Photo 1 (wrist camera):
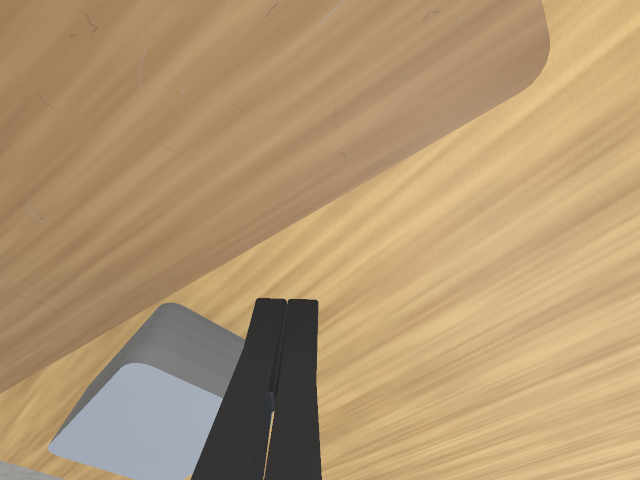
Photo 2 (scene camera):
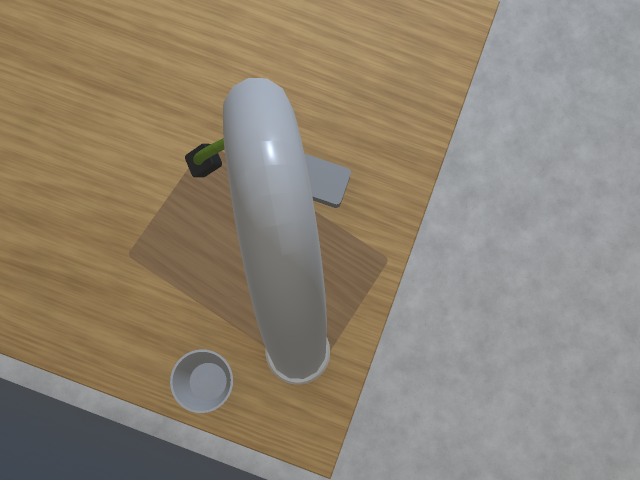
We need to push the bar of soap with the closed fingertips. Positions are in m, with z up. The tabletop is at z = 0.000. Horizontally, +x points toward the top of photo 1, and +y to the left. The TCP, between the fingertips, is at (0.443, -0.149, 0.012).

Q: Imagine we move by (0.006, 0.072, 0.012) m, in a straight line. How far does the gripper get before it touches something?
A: All the way

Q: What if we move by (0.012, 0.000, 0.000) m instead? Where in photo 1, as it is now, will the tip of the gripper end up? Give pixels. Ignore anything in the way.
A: (285, 278)

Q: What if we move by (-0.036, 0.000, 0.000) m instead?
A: (293, 374)

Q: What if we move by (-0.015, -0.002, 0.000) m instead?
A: (296, 339)

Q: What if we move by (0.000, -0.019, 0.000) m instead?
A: (345, 308)
